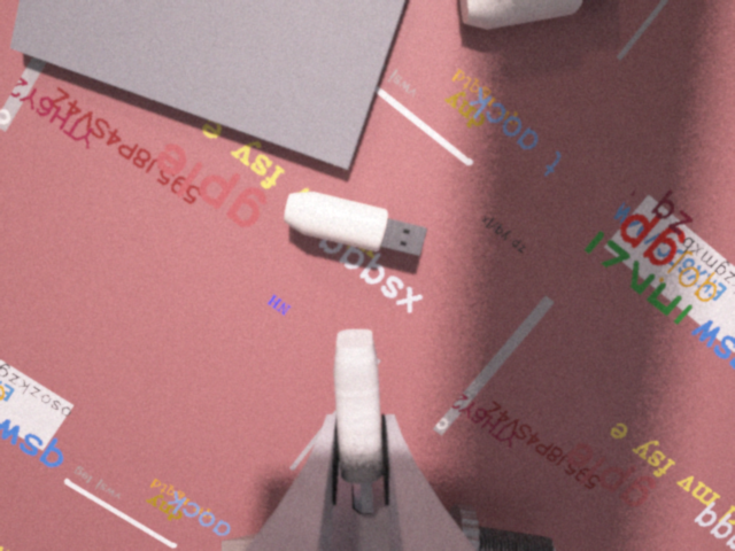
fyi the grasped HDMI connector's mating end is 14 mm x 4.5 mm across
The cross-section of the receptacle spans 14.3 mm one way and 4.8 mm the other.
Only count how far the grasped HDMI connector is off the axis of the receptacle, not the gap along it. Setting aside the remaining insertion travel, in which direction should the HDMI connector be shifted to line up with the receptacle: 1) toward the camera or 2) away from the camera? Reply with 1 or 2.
2
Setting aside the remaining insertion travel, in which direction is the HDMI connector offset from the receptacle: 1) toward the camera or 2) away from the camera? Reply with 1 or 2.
1
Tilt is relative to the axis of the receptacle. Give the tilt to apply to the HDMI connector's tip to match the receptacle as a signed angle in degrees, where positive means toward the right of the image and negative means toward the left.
-3°
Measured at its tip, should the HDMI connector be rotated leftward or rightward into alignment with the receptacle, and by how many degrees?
Leftward, 3°
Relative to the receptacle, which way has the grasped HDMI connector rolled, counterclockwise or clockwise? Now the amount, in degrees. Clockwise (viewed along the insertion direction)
clockwise, 1°
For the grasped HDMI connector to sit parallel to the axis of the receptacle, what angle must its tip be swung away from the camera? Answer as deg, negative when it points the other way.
0
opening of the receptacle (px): (361, 495)
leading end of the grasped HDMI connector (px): (363, 495)
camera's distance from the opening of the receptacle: 14.0 cm
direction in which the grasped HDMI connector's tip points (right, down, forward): [0.05, 0.98, 0.20]
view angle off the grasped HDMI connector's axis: 54°
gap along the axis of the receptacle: 2.0 mm
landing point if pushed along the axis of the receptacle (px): (363, 502)
